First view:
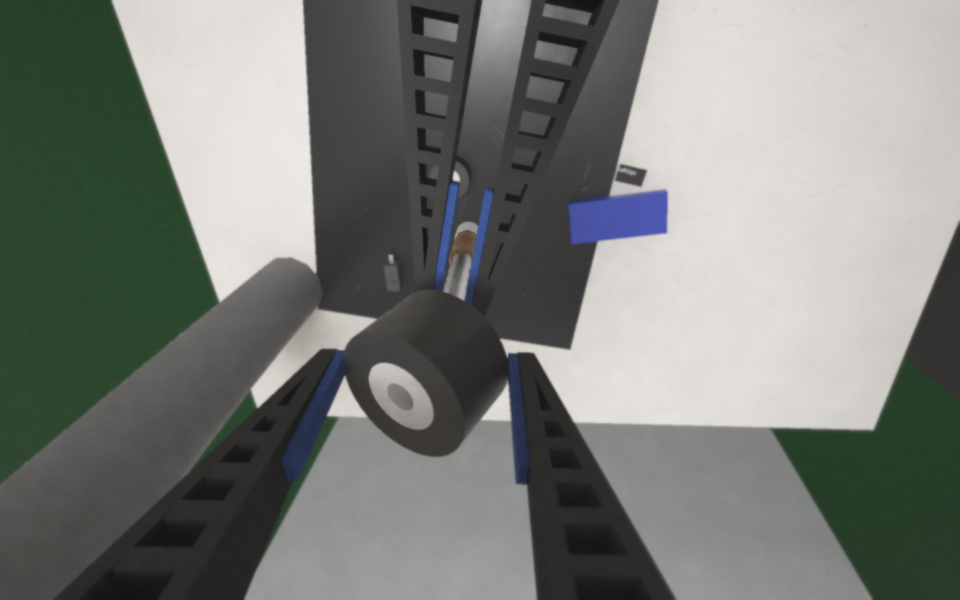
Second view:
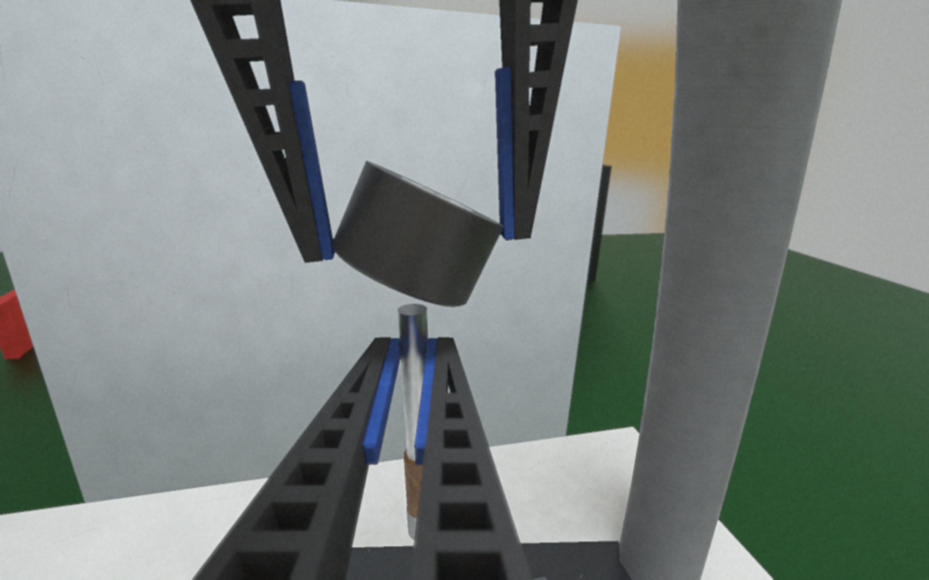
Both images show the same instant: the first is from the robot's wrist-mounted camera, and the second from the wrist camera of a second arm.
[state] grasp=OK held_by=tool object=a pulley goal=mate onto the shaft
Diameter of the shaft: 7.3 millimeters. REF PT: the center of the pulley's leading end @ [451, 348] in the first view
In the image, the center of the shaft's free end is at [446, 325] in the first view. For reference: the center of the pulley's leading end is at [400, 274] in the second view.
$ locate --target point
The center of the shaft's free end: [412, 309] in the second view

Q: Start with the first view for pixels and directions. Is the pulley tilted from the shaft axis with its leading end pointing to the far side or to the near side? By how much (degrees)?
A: 10 deg to the near side

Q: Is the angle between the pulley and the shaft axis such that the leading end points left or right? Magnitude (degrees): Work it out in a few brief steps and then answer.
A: Leading end at [451, 348]
20 mm back along its center line: [403, 394]
If it were straight, that would be at [440, 398]
The difference has a component of 37.9 px left
At about 4.4 px/mm, that's 37.9 / 4.4 = 8.6 mm
Its back end leans asin(8.6 / 20) = 25° that way, so its leading end points right
So: 25 deg right

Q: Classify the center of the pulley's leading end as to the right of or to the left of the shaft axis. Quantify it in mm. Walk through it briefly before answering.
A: Leading end at [451, 348], shaft at [446, 325]
Gap along the axis ≈ 8.9 mm
Pushed straight on, it lands at [454, 330]
Its miss has a component of 9.0 px right
Scale that way ≈ 3.62 px/mm
Offset = 9.0 / 3.62 = 2.5 mm
So: 2.5 mm right
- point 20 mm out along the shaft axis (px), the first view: [436, 369]
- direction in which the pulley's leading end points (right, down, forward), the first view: [0.51, -0.46, 0.73]
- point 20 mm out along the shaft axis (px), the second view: [407, 229]
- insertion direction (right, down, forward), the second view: [0.01, 0.94, 0.35]
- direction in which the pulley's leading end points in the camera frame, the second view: [-0.43, 0.88, 0.19]
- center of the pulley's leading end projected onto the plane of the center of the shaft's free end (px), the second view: [402, 307]

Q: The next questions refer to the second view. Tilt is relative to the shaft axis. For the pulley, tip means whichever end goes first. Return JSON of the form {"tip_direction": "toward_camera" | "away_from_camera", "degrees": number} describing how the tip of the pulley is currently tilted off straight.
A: {"tip_direction": "toward_camera", "degrees": 5}

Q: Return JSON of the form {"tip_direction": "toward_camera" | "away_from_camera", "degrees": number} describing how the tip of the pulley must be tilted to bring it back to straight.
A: {"tip_direction": "away_from_camera", "degrees": 5}
